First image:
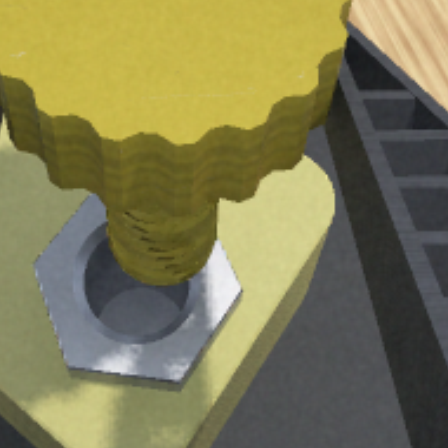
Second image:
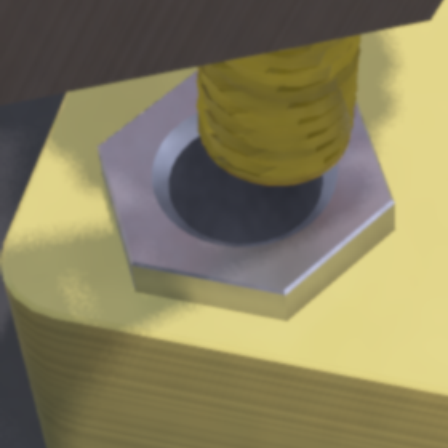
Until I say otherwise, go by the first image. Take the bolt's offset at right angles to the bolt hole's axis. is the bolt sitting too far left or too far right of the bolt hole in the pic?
too far right

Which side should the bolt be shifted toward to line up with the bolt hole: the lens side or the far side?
the lens side

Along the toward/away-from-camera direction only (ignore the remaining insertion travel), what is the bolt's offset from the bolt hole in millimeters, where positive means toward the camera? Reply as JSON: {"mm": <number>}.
{"mm": -3}

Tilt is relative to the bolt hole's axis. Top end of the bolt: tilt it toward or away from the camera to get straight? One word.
toward
